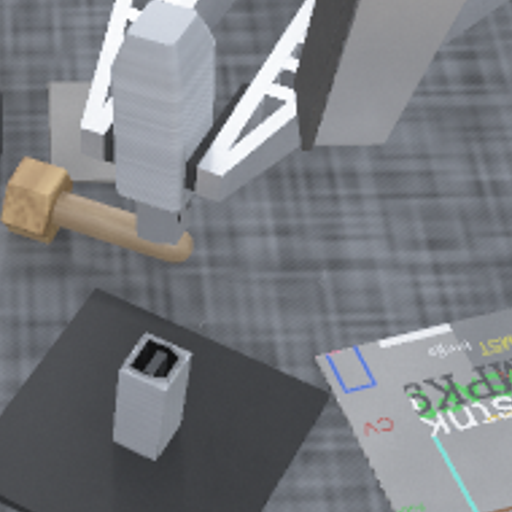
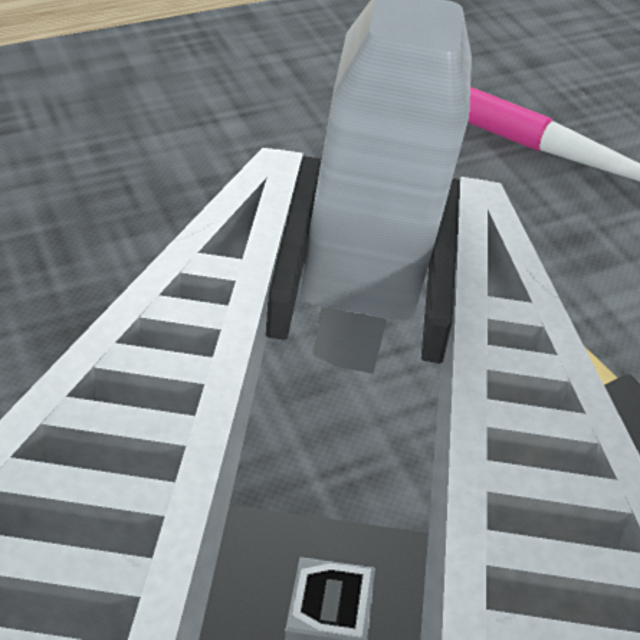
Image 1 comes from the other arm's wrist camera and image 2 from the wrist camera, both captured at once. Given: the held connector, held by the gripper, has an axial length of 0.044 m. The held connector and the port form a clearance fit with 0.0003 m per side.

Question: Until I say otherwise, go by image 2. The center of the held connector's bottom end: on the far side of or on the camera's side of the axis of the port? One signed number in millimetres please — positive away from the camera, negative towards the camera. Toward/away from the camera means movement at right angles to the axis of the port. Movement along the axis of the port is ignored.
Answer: 6
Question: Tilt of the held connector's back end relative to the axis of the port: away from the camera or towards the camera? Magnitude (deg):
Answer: 0.5 degrees towards
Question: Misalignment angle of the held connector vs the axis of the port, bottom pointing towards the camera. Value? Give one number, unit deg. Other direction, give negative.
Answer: -0.5
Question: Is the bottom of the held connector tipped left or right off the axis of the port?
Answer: Left
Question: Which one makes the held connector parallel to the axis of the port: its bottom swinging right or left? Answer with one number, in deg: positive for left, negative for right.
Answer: -6.0
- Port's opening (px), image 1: (155, 360)
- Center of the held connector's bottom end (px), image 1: (165, 229)
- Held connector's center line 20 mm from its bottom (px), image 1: (164, 143)
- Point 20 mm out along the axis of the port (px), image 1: (163, 298)
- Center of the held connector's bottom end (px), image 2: (345, 344)
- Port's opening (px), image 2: (331, 597)
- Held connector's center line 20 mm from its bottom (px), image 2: (373, 217)
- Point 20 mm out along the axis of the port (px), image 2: (337, 512)
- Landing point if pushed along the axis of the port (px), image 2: (331, 562)
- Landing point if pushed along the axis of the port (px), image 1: (146, 380)
